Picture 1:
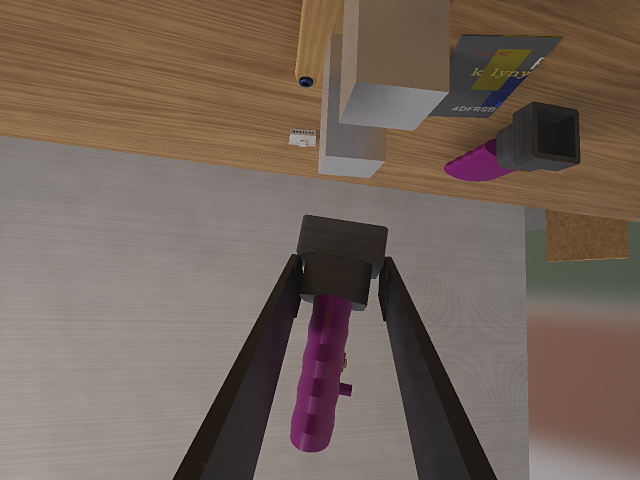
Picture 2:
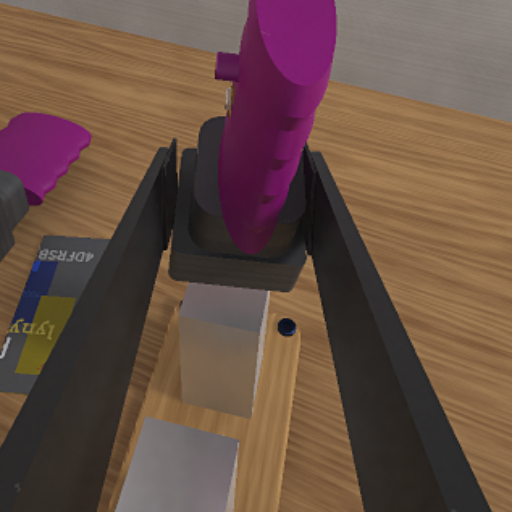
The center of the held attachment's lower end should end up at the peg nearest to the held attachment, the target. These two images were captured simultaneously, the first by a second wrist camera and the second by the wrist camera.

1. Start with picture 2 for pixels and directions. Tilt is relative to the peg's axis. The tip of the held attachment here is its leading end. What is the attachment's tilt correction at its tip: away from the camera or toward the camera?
The tip needs 9° toward the camera.

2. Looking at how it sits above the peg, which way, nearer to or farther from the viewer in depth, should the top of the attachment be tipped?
Away from the viewer

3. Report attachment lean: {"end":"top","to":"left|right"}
{"end":"top","to":"right"}

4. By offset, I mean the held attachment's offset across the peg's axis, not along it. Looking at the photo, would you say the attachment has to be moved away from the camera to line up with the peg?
Yes

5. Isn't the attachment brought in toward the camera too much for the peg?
Yes

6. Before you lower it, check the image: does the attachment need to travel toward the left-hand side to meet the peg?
Yes

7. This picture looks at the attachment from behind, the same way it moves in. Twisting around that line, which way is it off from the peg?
Counterclockwise.
